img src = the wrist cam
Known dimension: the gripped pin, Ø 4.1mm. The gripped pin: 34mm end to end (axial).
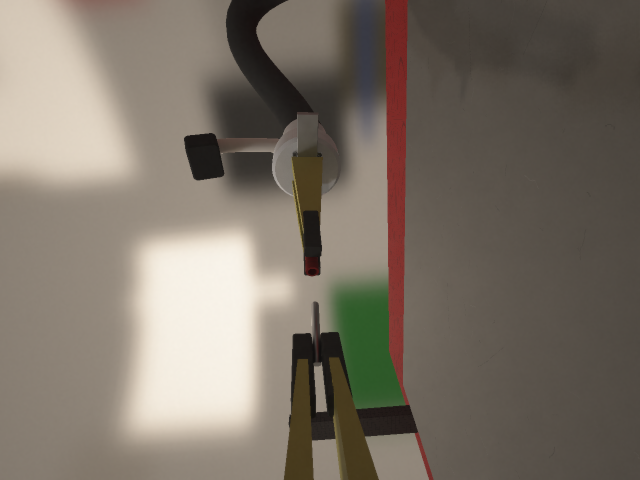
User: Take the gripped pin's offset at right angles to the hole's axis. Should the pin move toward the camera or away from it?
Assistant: away
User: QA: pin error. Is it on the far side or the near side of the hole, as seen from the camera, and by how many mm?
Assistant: Near side, 1.7 mm
